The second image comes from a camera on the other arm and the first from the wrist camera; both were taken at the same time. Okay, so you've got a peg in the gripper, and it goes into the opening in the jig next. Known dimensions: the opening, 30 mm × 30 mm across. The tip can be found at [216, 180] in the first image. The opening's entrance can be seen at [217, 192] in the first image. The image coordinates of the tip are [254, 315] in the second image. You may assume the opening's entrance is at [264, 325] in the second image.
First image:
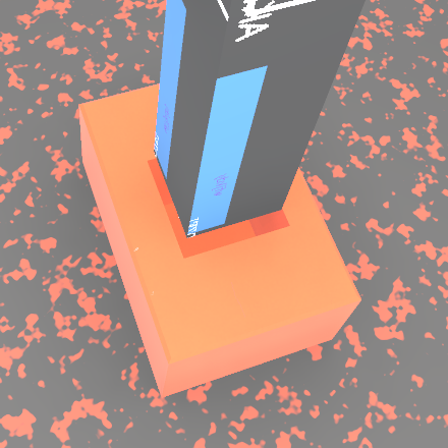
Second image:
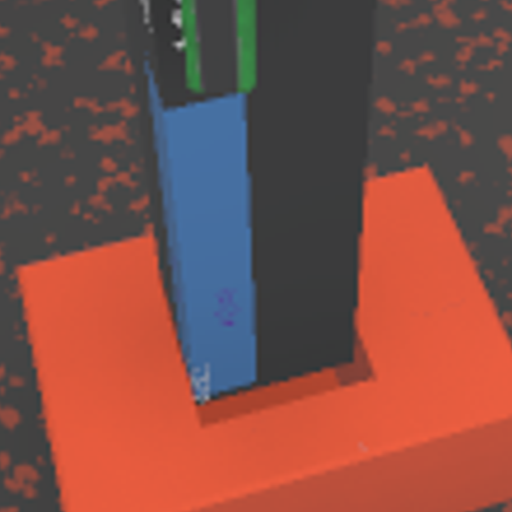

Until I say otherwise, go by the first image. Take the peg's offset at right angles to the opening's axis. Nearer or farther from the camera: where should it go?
nearer

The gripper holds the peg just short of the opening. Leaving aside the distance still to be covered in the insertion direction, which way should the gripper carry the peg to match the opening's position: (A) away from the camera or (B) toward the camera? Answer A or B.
B

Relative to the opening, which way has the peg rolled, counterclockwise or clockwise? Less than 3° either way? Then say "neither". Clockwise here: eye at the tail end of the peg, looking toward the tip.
neither
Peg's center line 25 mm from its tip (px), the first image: [227, 133]
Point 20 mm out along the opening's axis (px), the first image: [225, 157]
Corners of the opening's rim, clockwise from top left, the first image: [147, 160], [248, 132], [290, 225], [183, 258]
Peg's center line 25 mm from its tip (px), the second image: [250, 229]
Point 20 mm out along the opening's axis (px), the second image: [262, 259]
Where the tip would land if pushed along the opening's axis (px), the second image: [254, 328]
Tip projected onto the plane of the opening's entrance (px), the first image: [215, 187]
